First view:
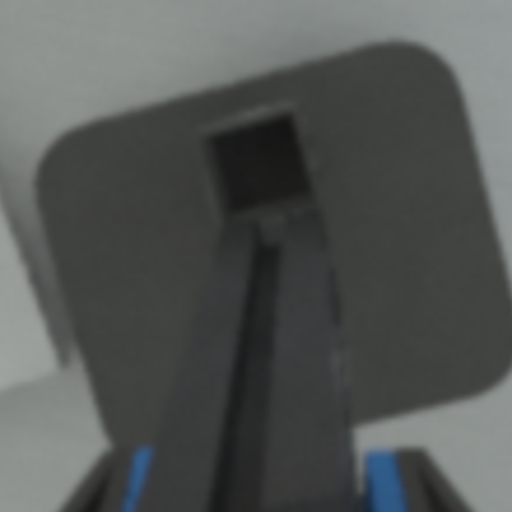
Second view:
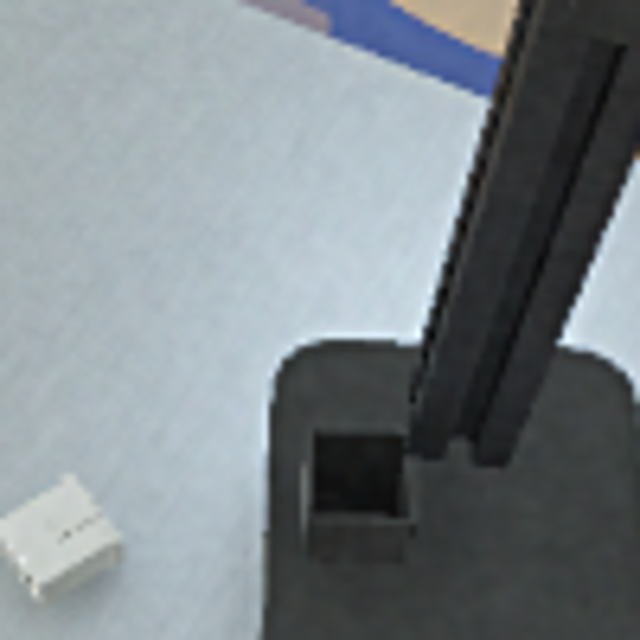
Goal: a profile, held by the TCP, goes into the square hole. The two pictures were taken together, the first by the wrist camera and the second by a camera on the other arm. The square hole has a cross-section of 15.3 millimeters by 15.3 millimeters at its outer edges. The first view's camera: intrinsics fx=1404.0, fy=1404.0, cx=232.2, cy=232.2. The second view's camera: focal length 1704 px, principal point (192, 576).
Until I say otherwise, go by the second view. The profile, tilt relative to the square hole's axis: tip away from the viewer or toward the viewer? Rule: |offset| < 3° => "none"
none

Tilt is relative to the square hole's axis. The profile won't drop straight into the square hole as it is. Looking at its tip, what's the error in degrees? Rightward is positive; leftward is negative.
-3°

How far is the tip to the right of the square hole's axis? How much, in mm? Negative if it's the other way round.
12.9

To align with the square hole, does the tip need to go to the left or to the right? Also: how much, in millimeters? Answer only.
12.9 mm left

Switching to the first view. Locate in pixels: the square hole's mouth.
(258, 171)

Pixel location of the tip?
(281, 264)

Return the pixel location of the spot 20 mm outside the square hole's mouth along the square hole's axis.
(253, 183)

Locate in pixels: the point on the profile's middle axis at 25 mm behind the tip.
(278, 304)

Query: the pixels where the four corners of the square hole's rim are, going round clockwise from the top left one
(199, 137), (292, 111), (317, 204), (224, 229)

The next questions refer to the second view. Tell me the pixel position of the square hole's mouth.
(361, 473)

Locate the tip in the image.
(458, 420)

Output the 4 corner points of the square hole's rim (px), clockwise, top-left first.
(313, 430), (409, 433), (410, 517), (311, 513)

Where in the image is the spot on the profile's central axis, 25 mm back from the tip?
(492, 323)

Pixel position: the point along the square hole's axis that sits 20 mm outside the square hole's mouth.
(372, 403)

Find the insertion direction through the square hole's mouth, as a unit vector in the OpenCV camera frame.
[0.01, 0.46, 0.89]

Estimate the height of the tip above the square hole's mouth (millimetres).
15.6

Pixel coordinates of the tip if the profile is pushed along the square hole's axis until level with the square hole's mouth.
(445, 473)

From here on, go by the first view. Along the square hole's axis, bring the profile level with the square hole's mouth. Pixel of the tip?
(283, 249)
